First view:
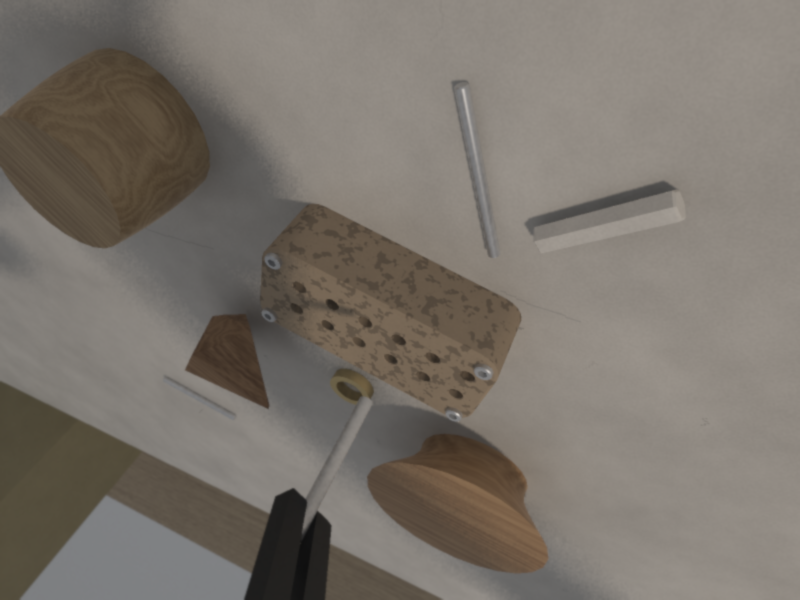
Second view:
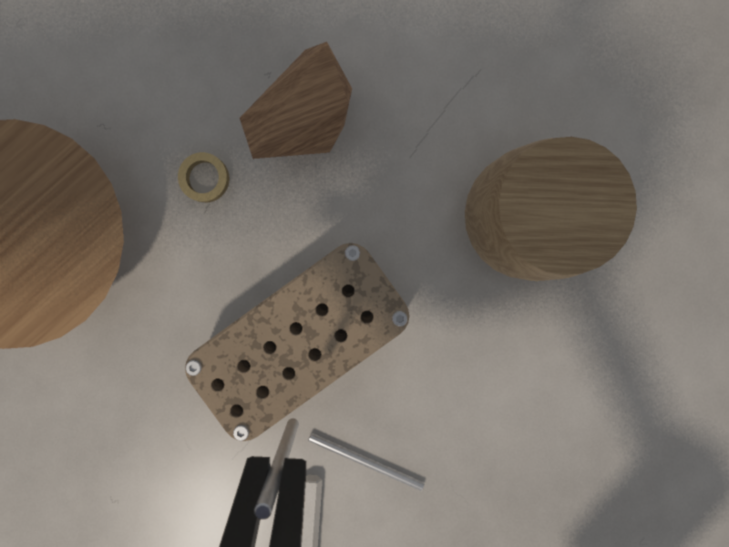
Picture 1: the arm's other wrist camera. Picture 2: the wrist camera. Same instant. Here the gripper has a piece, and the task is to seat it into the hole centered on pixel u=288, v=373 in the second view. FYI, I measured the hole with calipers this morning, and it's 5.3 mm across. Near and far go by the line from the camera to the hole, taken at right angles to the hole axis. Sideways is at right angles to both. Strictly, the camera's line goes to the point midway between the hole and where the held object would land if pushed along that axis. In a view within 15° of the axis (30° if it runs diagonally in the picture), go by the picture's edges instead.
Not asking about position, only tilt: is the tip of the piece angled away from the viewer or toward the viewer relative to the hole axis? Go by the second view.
toward
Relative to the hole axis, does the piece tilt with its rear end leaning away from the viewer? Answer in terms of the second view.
yes
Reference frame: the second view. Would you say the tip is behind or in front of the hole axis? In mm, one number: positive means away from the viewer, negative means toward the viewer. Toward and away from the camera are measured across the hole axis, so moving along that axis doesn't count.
7
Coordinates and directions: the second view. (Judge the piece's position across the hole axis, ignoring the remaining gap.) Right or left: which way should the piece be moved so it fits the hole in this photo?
left
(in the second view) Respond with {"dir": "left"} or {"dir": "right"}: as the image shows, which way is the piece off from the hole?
{"dir": "right"}
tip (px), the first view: [366, 400]
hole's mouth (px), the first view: [398, 340]
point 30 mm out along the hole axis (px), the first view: [357, 410]
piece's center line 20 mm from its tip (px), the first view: [335, 458]
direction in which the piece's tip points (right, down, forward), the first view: [0.39, -0.66, 0.65]
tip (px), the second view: [293, 423]
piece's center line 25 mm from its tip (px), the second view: [282, 454]
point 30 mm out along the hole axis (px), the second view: [277, 392]
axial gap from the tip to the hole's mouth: 31 mm
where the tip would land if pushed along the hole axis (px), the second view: [302, 398]
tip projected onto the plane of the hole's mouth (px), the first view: [410, 324]
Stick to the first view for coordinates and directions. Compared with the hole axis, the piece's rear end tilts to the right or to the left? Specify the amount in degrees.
2° right
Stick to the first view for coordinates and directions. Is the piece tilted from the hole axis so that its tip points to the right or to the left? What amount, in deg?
2° left
